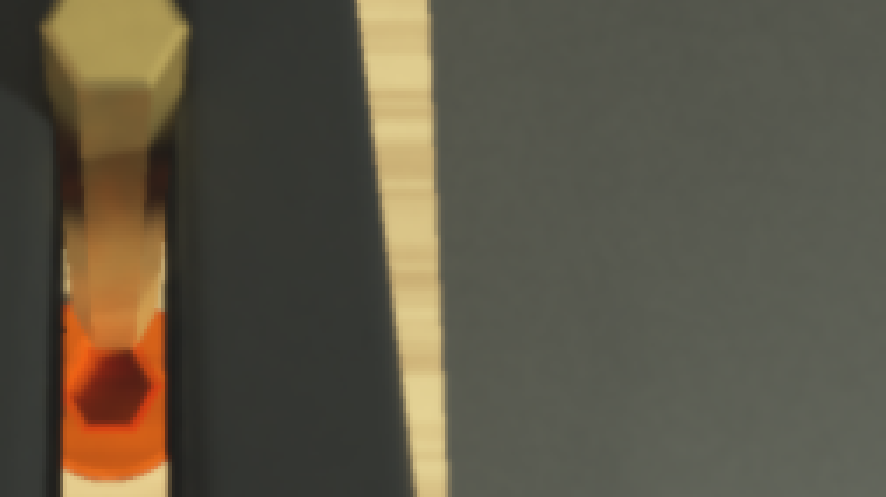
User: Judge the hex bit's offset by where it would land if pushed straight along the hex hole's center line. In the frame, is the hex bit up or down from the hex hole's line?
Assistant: It's up from the line in the frame.
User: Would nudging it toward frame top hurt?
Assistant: Yes
